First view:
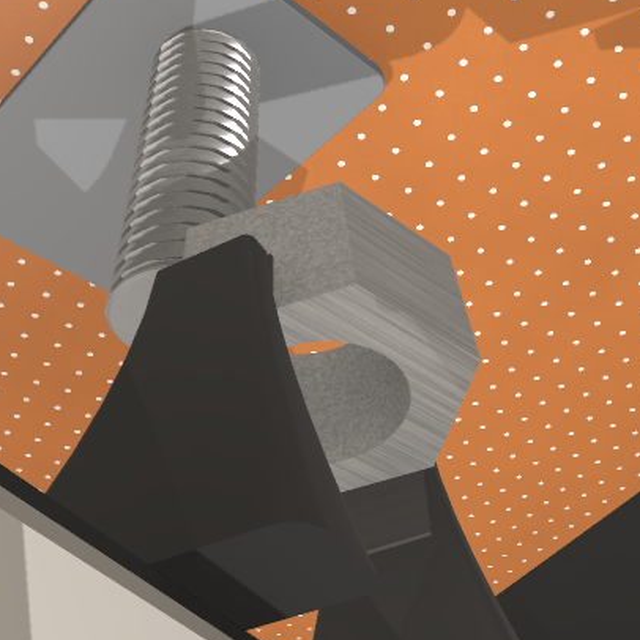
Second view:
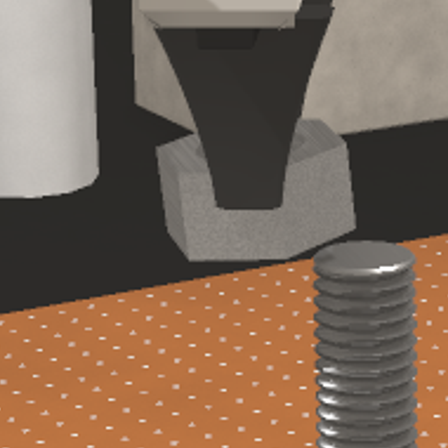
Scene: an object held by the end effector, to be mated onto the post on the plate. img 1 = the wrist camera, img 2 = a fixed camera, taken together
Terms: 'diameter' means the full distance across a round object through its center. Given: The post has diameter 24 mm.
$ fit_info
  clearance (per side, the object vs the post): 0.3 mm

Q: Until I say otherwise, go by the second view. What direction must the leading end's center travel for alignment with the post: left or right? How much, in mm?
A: Right, 23.2 mm

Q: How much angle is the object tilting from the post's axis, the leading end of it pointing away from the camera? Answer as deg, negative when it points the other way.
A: +2

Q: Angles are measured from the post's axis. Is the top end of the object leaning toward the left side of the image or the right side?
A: Left side

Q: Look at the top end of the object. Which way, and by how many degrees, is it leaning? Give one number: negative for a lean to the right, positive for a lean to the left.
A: +5°
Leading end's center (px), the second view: (261,231)
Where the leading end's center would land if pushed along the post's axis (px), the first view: (306,270)
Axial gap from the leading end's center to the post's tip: 5.4 mm
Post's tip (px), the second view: (364,254)
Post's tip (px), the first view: (178,319)
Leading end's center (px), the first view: (306,297)
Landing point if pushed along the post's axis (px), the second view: (261,254)
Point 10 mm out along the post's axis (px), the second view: (363,212)
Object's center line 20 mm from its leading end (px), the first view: (317,404)
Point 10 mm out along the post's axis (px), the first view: (172,371)

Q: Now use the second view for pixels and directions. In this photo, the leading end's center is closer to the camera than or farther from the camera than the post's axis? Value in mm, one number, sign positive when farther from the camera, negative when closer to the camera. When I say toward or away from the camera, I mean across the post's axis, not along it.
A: +2.1

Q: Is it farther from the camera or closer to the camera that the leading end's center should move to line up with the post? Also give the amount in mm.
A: Closer, 2.1 mm
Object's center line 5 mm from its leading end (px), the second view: (258,210)

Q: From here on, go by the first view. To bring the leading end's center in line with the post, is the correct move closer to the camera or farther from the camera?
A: Farther

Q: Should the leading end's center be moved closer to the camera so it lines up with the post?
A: No

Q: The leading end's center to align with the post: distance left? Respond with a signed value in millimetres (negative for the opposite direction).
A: +19.6

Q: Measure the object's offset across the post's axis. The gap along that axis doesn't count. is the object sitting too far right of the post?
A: yes
